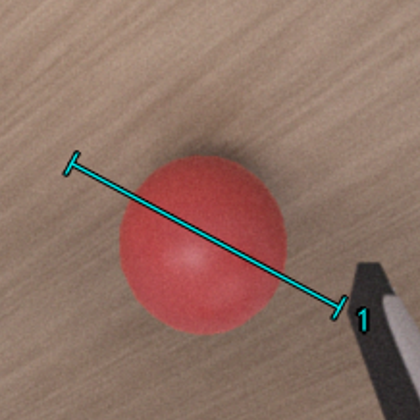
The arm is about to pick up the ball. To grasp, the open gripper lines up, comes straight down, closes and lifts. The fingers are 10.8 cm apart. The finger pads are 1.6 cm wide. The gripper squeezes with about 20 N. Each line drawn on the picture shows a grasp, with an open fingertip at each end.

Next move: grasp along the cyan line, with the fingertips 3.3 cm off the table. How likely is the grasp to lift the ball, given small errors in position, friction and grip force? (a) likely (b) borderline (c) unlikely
a
